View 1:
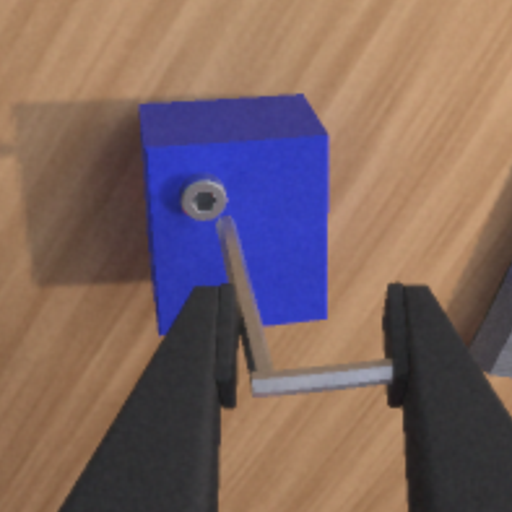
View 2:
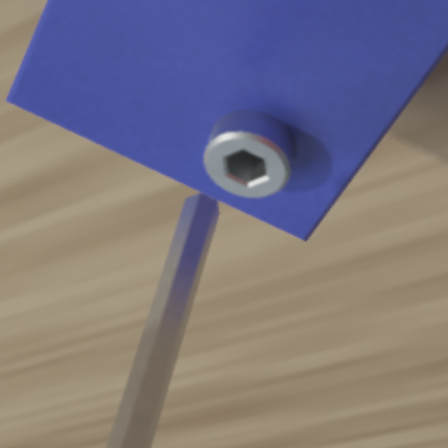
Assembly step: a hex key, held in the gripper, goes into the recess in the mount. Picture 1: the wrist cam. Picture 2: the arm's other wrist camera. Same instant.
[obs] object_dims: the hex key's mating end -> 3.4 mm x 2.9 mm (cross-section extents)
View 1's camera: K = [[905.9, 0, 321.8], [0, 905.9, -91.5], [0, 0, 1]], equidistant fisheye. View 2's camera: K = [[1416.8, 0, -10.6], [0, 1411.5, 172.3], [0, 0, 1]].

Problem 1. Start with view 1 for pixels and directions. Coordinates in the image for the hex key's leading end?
[225, 223]

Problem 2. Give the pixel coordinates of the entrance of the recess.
[204, 202]

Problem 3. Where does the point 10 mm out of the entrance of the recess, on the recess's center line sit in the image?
[211, 228]

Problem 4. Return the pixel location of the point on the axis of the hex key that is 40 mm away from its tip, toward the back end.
[257, 354]

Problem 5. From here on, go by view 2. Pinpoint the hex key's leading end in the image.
[203, 204]

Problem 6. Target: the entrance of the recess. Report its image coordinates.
[245, 168]

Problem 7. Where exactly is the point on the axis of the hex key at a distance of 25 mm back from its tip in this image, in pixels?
[135, 425]

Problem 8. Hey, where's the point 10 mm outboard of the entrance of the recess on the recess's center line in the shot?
[221, 241]

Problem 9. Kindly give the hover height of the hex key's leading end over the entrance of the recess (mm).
7 mm

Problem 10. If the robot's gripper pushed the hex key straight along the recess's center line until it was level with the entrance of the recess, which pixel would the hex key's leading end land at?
[221, 151]

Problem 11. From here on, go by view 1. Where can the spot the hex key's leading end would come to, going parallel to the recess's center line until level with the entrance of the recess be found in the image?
[219, 204]

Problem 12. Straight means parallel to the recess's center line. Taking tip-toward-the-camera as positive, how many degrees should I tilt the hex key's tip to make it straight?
2.0 degrees

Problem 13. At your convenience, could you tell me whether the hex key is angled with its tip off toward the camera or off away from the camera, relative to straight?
Away

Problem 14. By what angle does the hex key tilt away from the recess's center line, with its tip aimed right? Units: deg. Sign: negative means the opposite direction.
1.5

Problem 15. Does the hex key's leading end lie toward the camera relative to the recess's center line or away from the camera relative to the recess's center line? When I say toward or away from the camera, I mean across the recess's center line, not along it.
Away

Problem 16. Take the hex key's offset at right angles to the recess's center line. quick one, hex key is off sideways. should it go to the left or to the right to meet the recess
to the left

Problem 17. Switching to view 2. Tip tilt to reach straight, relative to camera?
1.9° away from the camera.

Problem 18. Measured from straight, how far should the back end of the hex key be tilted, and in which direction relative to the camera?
1.9°, toward the camera

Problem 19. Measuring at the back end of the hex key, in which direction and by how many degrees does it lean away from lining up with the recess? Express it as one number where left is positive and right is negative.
-1.5°

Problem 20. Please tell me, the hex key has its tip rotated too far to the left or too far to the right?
Too far to the left.
